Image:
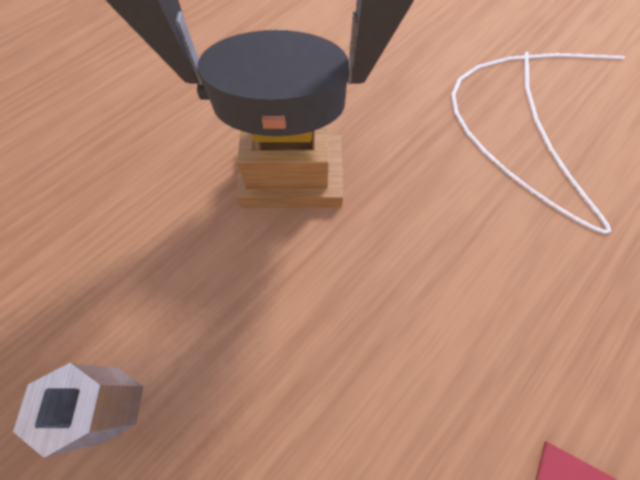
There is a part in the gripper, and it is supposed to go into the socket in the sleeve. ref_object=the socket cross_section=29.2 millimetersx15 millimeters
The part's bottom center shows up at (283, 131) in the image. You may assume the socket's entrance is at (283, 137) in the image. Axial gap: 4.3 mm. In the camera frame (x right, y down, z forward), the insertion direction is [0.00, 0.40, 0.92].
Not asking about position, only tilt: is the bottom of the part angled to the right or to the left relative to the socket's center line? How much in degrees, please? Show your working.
Bottom at (283, 131)
30 mm back along its center line: (275, 80)
If it were straight, that would be at (275, 80)
The difference has a component of 0.0 px to the right
At about 2.47 px/mm, that's 0.0 / 2.47 = 0.0 mm
Its top leans asin(0.0 / 30) = 0° that way
So: 0°

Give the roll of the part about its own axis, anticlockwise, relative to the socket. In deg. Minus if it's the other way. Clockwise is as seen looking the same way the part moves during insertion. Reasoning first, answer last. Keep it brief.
Across its bottom, its midline runs from (256, 131) to (310, 131)
Matched to the socket, that would run from (256, 131) to (310, 131)
So it's rolled about 0°
So: 0

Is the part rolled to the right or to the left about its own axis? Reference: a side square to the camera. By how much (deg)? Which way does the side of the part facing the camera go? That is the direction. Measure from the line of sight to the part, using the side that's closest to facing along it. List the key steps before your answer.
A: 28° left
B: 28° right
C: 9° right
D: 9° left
Across its bottom, its midline runs from (256, 131) to (310, 131)
Square to the camera, that would run from (256, 134) to (309, 127)
So it's rolled about 9° to the left
So: D

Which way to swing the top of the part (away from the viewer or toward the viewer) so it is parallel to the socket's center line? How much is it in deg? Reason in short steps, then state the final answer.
Bottom at (283, 131)
30 mm back along its center line: (275, 80)
If it were straight, that would be at (275, 80)
The difference has a component of 0.0 px away from the viewer
At about 1.81 px/mm, that's 0.0 / 1.81 = 0.0 mm
Its top leans asin(0.0 / 30) = 0° that way
So: 0°

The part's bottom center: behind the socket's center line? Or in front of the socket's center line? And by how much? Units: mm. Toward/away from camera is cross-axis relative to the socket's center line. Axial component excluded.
0.0 mm

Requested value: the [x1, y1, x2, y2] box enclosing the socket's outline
[253, 125, 313, 149]

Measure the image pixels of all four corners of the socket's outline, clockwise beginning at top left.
(255, 125), (313, 125), (313, 149), (253, 149)

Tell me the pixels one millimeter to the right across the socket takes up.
2.0

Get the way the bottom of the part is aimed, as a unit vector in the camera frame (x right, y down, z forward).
[0.00, 0.40, 0.92]

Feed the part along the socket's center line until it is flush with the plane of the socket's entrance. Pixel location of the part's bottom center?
(283, 137)
